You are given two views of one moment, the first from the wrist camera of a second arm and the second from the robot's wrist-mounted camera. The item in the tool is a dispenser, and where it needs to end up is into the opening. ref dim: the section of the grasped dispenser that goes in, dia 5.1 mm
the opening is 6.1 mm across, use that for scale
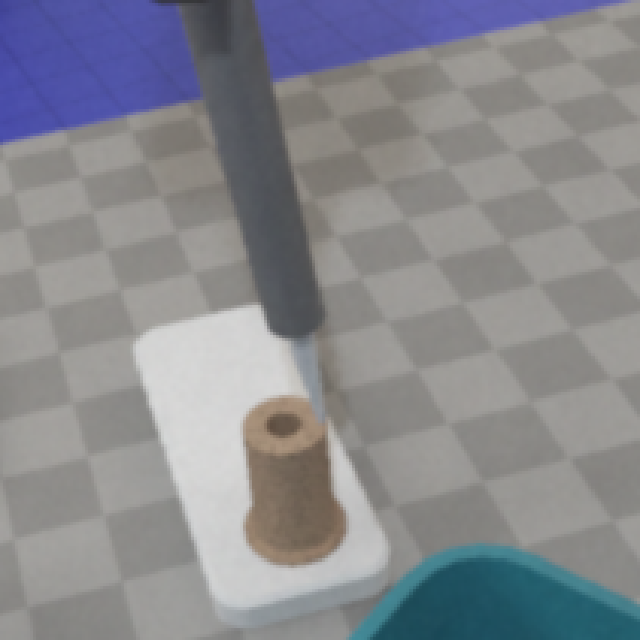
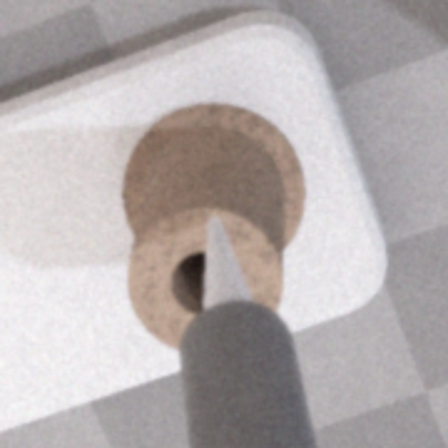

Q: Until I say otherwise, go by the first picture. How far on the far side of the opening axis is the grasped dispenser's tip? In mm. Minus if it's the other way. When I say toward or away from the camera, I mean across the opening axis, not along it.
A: -2
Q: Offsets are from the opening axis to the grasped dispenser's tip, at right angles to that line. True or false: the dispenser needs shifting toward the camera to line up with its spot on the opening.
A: False
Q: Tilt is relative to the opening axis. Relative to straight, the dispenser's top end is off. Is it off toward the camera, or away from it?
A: toward
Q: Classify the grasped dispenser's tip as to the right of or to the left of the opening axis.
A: Right
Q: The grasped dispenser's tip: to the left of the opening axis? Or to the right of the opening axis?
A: Right
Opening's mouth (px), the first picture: [283, 424]
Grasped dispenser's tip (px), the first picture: [321, 421]
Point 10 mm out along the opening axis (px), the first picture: [278, 376]
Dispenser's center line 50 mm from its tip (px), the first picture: [258, 172]
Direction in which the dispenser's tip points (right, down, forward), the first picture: [0.21, 0.67, 0.71]
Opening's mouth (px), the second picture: [205, 283]
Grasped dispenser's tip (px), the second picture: [214, 222]
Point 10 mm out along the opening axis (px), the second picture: [200, 328]
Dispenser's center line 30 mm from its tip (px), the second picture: [244, 397]
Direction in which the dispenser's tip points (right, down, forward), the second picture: [-0.07, -0.56, 0.82]
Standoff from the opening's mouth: 1 mm
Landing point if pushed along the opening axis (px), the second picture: [215, 216]
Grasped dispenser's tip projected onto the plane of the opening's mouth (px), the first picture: [322, 427]
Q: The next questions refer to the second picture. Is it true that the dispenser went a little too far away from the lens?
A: No
